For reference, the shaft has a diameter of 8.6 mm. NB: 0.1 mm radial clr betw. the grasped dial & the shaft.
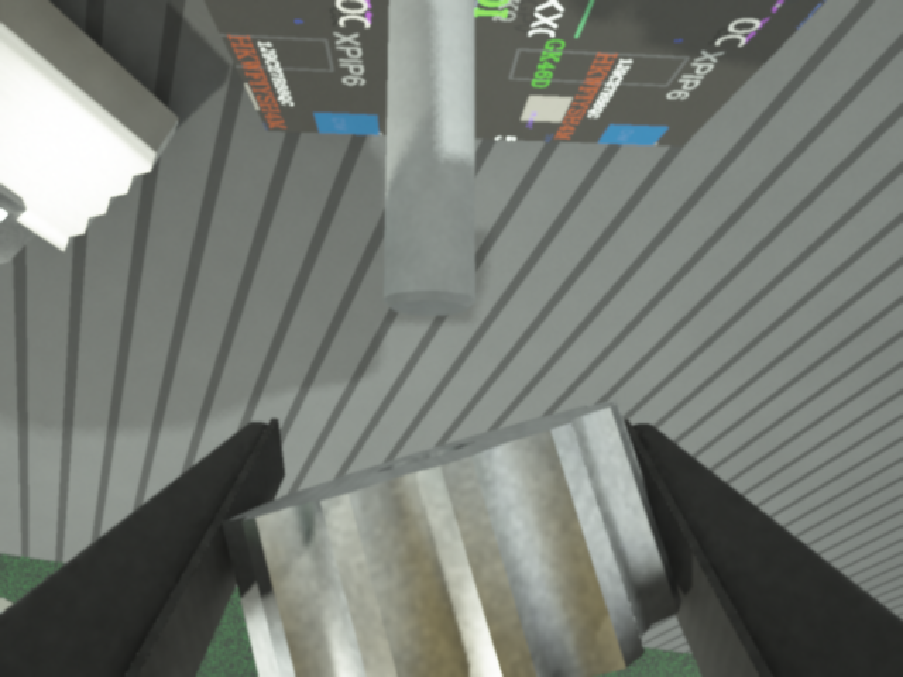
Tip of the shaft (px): (429, 308)
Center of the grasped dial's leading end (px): (426, 456)
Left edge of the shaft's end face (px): (391, 308)
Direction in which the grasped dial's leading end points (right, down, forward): [-0.29, -0.95, 0.12]
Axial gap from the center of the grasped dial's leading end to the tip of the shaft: 13.5 mm
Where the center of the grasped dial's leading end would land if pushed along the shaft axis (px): (427, 301)
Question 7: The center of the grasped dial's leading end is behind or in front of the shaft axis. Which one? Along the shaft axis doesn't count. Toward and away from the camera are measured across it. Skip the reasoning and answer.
In front
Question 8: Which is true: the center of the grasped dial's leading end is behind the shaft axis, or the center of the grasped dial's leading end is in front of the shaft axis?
In front
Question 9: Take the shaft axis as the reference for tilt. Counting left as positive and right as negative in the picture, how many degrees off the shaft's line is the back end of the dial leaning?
-17°
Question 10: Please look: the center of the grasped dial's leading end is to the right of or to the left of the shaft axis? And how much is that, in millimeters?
0.2 mm left
